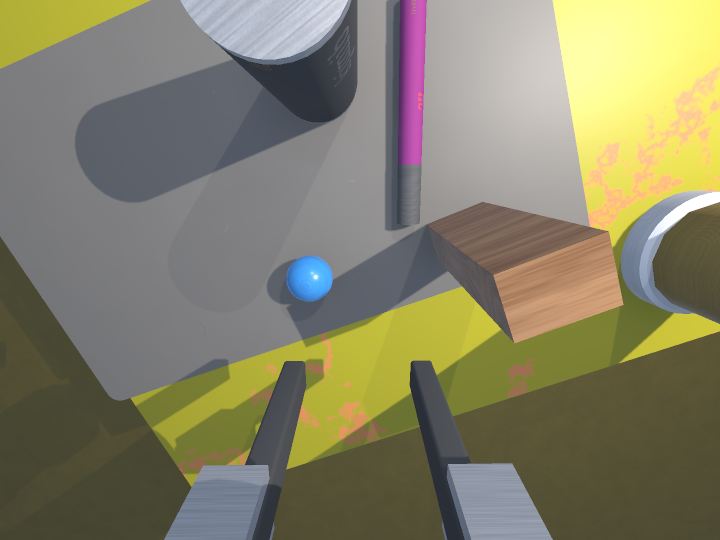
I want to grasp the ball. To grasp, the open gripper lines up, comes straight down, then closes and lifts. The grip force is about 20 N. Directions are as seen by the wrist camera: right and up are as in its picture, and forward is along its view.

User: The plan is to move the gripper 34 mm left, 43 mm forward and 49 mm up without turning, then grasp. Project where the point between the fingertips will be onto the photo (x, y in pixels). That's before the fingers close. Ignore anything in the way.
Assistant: [308, 283]

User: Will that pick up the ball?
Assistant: No.
